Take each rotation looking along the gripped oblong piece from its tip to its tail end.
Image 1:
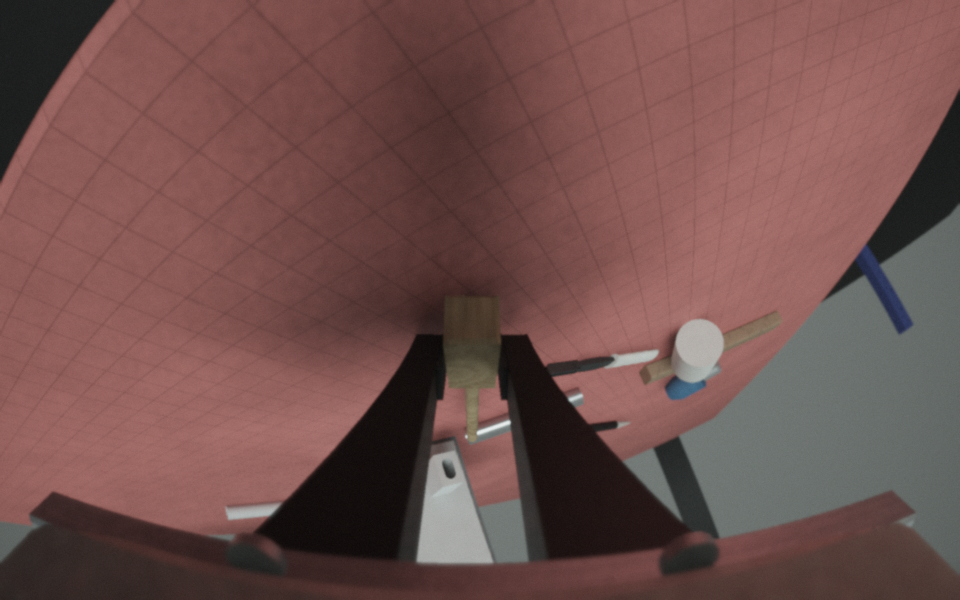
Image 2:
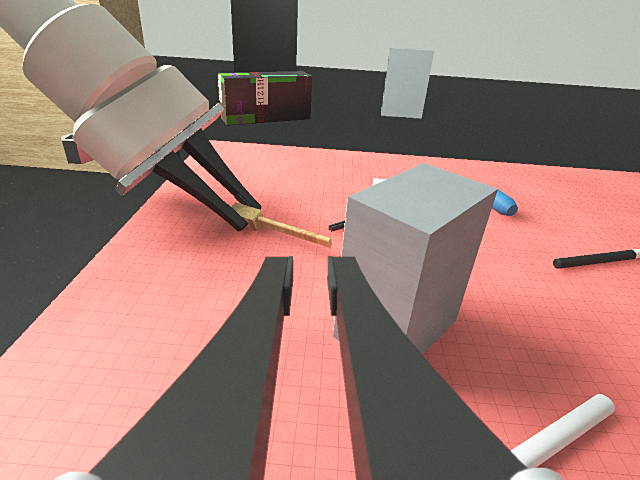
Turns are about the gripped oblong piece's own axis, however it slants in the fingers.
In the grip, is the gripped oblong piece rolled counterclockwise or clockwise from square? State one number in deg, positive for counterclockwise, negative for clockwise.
0
